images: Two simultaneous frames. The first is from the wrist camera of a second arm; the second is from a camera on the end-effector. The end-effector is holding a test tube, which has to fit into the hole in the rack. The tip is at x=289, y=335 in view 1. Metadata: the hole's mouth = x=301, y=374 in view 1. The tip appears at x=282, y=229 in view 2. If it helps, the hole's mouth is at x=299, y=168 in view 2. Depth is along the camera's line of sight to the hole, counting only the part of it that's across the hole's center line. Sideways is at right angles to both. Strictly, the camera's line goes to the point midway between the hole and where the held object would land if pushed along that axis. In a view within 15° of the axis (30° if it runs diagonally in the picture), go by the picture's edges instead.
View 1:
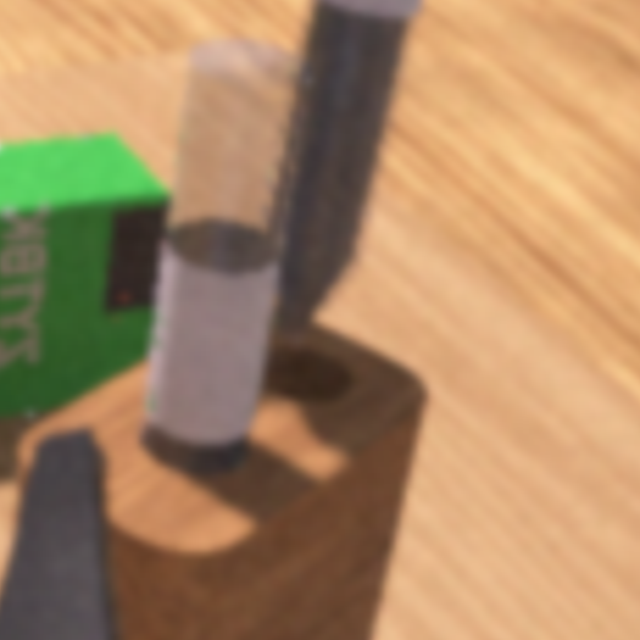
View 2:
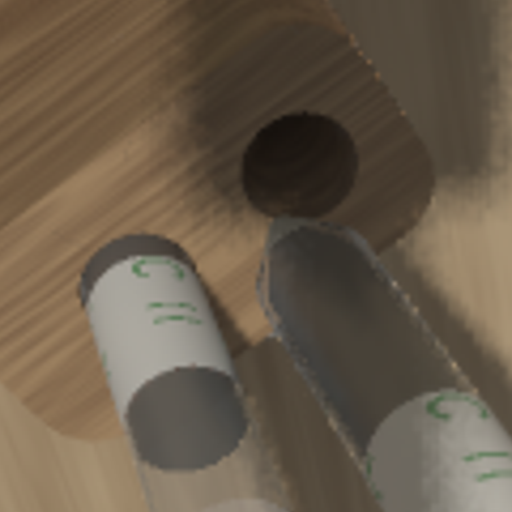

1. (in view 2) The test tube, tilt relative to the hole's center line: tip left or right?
Left
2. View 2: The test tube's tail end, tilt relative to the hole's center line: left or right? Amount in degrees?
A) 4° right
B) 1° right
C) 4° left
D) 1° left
A
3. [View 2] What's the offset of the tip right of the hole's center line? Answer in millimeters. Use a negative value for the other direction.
-5
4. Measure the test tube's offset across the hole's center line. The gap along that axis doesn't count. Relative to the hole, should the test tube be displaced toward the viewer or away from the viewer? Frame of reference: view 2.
Toward the viewer
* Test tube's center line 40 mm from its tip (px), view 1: x=352, y=51
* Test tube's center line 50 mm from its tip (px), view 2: x=442, y=467
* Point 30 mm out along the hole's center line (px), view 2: x=369, y=298
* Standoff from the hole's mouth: 8 mm
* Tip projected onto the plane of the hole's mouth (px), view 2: x=265, y=195
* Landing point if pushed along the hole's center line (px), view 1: x=280, y=389
